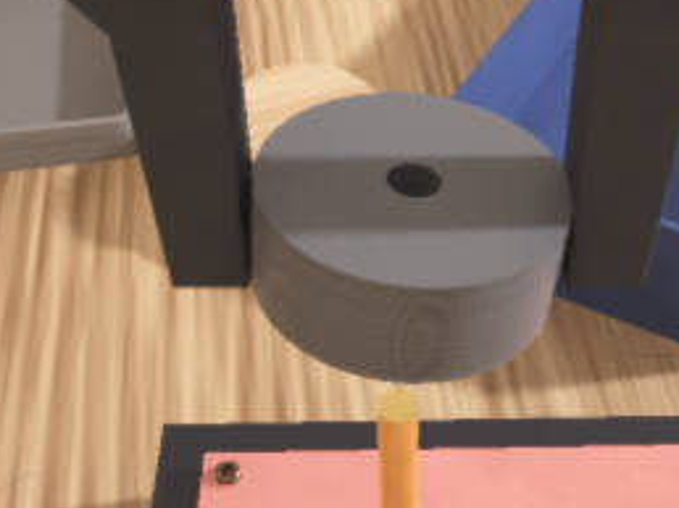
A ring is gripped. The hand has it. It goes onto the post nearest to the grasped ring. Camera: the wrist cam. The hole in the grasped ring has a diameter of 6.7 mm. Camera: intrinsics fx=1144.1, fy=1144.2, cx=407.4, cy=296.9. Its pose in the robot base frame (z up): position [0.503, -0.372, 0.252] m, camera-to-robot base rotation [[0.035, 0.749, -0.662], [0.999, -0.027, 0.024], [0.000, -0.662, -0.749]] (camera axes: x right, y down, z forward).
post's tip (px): (397, 405)
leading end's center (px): (402, 276)
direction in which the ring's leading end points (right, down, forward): [-0.10, 0.74, 0.67]
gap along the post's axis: 30.8 mm
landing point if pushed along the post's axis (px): (403, 417)
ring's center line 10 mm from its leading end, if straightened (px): (401, 220)
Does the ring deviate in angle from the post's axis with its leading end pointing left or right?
left
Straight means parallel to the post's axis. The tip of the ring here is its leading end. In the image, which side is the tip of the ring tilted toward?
Left
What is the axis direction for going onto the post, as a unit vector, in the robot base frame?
[0.00, 0.00, -1.00]
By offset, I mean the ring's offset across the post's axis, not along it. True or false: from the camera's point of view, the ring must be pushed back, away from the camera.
True
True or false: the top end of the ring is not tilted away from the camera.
False
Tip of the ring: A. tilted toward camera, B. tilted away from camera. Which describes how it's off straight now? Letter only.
A
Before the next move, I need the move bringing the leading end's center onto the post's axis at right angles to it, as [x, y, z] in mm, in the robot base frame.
[-2.1, -0.7, 0.0]
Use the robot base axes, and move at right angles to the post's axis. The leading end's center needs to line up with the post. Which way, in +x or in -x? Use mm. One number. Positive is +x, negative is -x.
-2.1
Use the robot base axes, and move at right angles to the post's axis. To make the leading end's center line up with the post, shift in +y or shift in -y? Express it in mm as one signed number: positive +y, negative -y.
-0.7
